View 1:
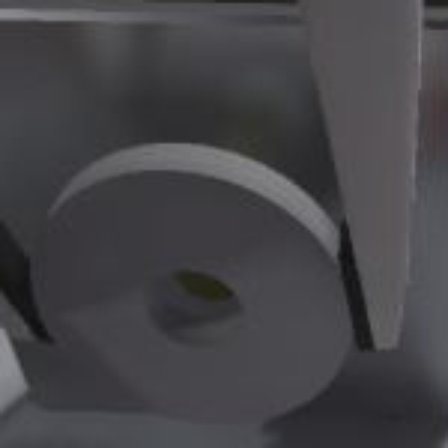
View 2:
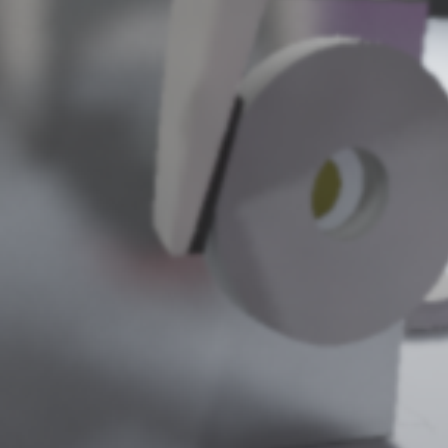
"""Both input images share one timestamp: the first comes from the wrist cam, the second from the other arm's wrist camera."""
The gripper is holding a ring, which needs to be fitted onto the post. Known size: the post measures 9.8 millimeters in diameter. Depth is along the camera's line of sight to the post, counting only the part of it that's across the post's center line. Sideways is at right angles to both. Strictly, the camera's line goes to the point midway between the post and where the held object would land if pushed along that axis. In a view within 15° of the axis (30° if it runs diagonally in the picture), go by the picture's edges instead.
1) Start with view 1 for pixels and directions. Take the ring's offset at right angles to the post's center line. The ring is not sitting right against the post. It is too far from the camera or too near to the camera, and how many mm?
Too near to the camera, by 0.8 mm.
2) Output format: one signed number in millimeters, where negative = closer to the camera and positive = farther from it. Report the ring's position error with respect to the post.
-0.8
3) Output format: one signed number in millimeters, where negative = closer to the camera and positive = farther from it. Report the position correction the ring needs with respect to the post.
0.8
